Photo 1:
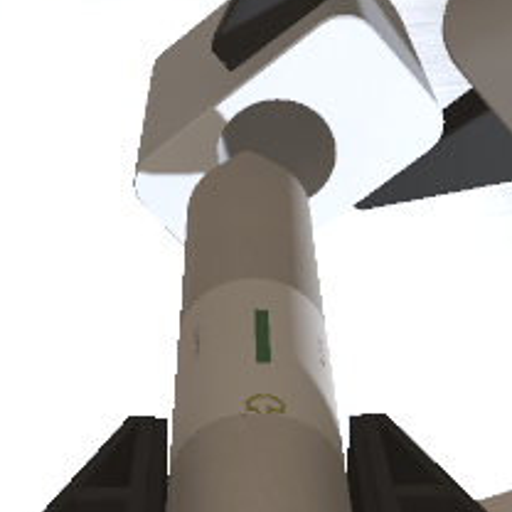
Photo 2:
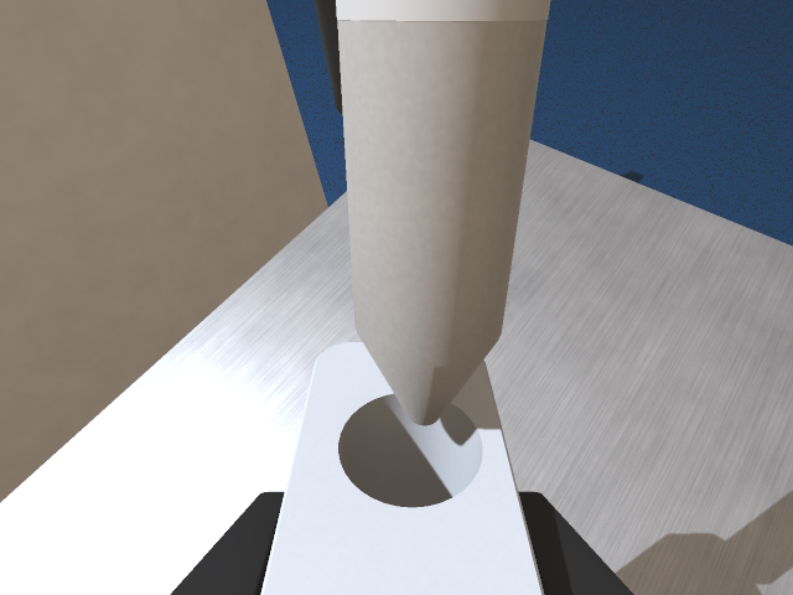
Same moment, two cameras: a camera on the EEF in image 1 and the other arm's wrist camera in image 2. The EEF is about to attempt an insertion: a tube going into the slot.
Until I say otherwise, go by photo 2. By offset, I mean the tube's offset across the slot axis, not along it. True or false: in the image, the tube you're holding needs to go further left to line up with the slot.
True

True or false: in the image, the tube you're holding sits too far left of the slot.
False

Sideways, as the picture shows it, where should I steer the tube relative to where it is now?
Further left

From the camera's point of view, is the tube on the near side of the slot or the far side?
The far side.
